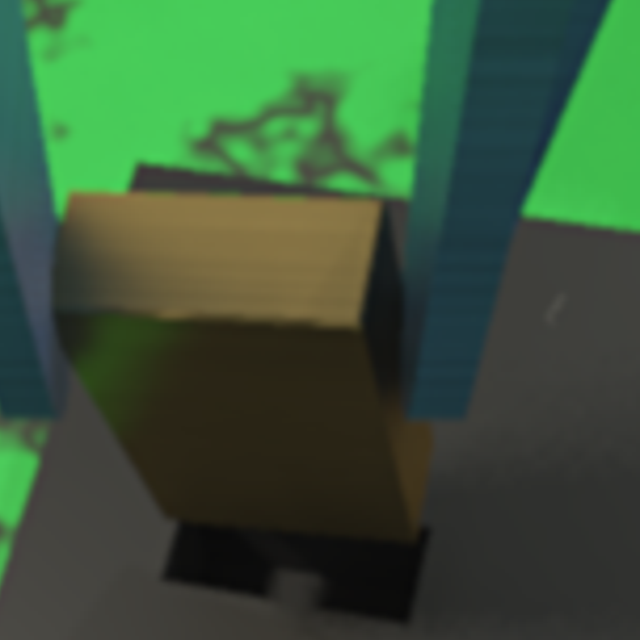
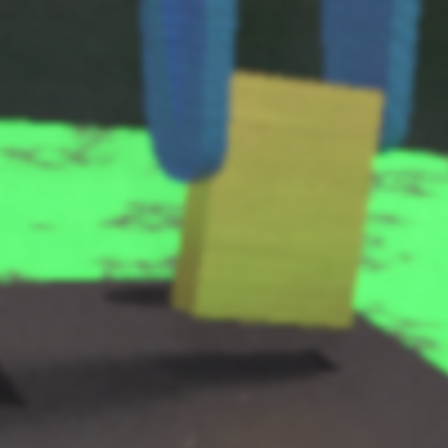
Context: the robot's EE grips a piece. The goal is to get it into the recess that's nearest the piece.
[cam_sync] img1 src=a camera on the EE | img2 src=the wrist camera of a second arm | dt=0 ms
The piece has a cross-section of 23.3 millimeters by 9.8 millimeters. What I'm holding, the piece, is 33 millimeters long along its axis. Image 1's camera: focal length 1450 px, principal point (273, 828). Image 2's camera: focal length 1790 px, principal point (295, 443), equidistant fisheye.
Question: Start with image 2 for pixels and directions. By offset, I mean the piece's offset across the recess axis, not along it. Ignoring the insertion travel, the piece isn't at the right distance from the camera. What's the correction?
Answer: Move it farther from the camera.
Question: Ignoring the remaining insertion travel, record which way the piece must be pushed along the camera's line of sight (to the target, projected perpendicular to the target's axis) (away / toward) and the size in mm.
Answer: Away, 3.0 mm
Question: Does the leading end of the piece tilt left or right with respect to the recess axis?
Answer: left
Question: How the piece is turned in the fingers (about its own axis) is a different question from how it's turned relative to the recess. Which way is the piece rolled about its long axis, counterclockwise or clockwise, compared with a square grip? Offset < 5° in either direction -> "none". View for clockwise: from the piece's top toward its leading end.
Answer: clockwise
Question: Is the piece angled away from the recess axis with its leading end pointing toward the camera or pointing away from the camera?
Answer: toward
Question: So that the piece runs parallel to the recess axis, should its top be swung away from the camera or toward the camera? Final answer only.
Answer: toward
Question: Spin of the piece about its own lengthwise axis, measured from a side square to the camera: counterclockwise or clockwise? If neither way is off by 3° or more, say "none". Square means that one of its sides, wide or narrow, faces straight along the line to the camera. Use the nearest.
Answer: counterclockwise
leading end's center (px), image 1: (298, 482)
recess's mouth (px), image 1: (295, 553)
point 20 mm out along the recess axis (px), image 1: (281, 434)
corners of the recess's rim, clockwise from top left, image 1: (187, 485), (432, 526), (409, 625), (159, 580)
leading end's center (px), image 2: (260, 317)
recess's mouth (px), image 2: (250, 363)
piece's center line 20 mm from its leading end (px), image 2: (279, 175)
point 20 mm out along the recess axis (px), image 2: (258, 225)
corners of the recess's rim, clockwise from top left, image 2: (158, 356), (316, 349), (343, 370), (179, 378)
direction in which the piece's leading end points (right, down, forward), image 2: [-0.13, 0.97, 0.20]
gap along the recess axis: 7.6 mm
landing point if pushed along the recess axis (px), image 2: (257, 369)
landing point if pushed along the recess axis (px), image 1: (303, 525)
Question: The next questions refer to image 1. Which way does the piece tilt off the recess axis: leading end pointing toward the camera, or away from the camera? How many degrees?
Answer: 3° away
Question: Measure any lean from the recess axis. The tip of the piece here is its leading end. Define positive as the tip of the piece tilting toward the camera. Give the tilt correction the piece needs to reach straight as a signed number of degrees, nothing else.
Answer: 3
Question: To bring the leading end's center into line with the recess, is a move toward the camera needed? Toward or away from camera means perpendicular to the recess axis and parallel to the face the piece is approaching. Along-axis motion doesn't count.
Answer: yes
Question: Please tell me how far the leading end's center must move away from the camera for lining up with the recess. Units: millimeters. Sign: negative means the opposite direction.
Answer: -3.0
